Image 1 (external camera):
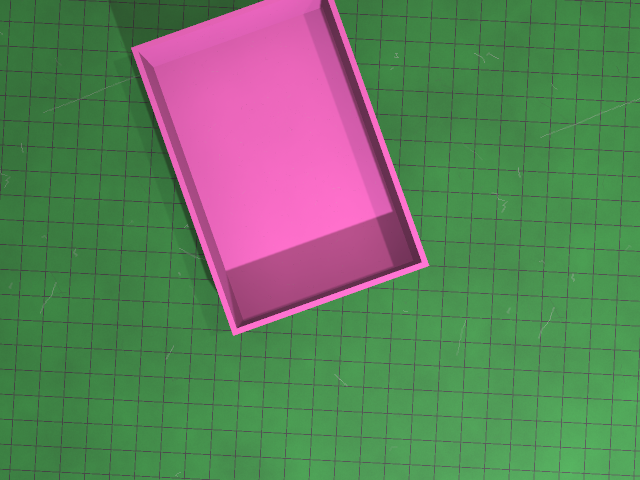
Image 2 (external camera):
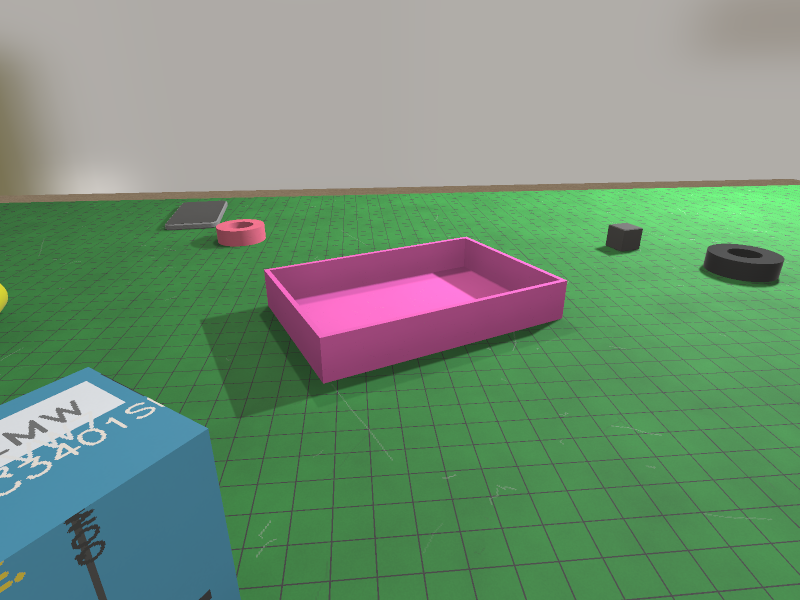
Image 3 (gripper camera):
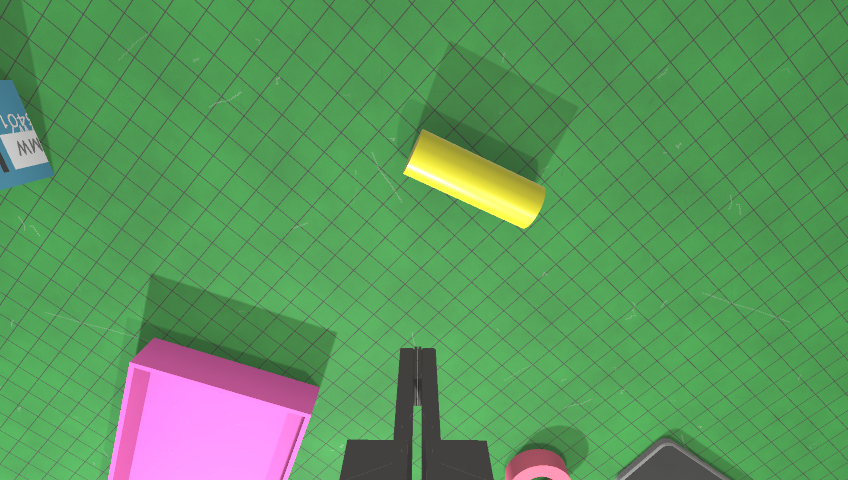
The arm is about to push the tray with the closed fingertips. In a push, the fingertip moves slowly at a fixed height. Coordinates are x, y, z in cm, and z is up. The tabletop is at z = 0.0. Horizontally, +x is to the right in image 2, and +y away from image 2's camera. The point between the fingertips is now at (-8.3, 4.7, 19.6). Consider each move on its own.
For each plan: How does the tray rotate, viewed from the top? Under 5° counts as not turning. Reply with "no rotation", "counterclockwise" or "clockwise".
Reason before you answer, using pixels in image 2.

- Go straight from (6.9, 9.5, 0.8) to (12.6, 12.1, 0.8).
Center of mass: (410, 301)
Path: (234, 305) to (306, 293)
Looking along the push, its line passes 5.8 cm left of the center of mass.
Pushing on the left turns it clockwise.
Answer: clockwise

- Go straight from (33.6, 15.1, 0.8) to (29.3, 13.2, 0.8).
Center of mass: (410, 301)
Path: (530, 281) to (488, 289)
Looking along the push, its line passes 0.1 cm right of the center of mass.
That leaves almost no lever to turn it.
Answer: no rotation

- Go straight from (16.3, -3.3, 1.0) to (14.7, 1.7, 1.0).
Center of mass: (410, 301)
Path: (322, 387) to (310, 348)
Looking along the push, its line passes 9.5 cm left of the center of mass.
Pushing on the left turns it clockwise.
Answer: clockwise

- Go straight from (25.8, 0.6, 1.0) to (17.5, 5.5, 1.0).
Center of mass: (410, 301)
Path: (467, 354) to (353, 323)
Looking along the push, its line passes 6.1 cm left of the center of mass.
Pushing on the left turns it clockwise.
Answer: clockwise

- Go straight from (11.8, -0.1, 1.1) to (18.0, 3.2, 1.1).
Center of mass: (410, 301)
Path: (262, 358) to (357, 336)
Looking along the push, its line passes 4.1 cm right of the center of mass.
Pushing on the right turns it counterclockwise.
Answer: counterclockwise

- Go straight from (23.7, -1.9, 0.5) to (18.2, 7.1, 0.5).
Center of mass: (410, 301)
Path: (439, 380) to (364, 320)
Looking along the push, its line passes 4.7 cm left of the center of mass.
Pushing on the left turns it clockwise.
Answer: clockwise
